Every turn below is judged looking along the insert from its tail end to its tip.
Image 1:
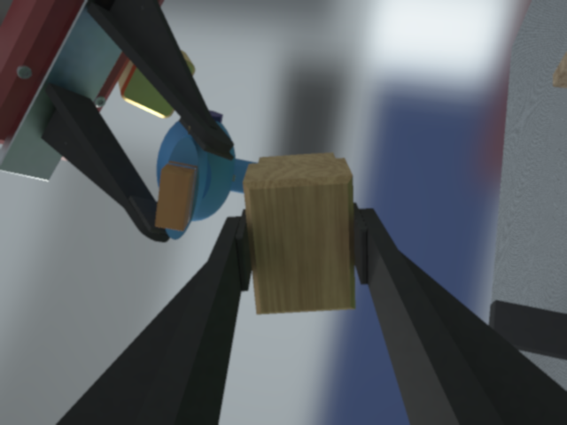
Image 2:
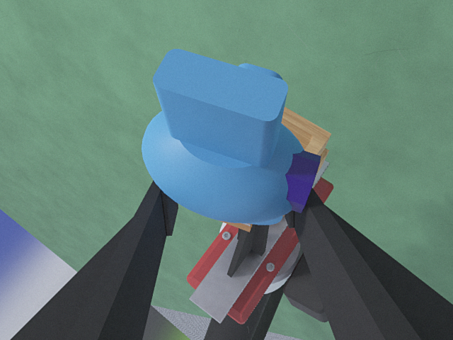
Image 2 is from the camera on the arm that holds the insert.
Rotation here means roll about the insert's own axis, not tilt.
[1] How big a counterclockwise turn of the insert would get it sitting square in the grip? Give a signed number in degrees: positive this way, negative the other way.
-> +24.5
